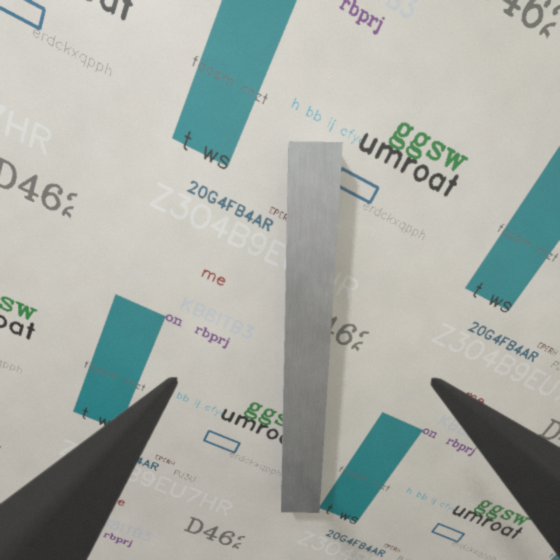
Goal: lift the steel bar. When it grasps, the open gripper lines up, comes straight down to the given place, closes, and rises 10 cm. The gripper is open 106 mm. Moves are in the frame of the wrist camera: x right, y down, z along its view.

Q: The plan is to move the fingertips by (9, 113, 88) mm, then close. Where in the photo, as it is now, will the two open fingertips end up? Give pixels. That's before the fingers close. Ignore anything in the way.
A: (235, 484) and (374, 484)

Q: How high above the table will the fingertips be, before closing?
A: 7 mm

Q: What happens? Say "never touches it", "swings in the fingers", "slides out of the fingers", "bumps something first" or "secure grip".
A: swings in the fingers
